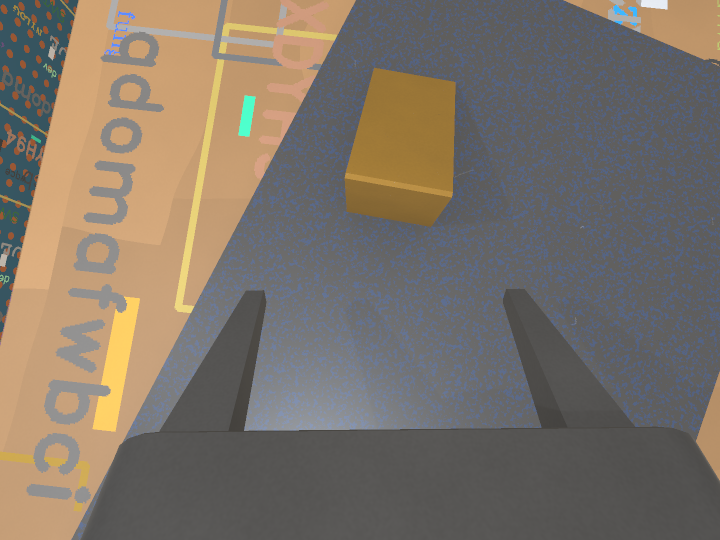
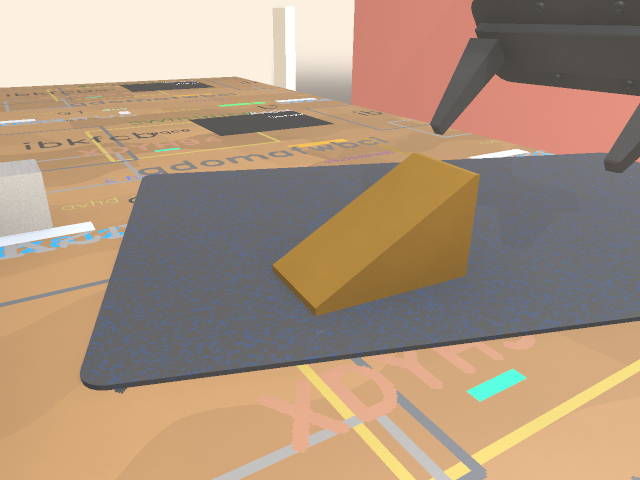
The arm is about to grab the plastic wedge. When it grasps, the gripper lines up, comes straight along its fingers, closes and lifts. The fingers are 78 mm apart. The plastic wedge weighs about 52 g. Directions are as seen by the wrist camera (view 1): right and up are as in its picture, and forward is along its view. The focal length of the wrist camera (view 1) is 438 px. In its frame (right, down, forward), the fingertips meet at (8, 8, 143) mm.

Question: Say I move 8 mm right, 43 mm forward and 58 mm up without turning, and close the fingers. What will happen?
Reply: It's held firmly, and lifts cleanly.

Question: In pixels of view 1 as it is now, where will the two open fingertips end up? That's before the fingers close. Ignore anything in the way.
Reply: (305, 152) and (489, 152)

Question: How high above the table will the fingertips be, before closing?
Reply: 10 mm
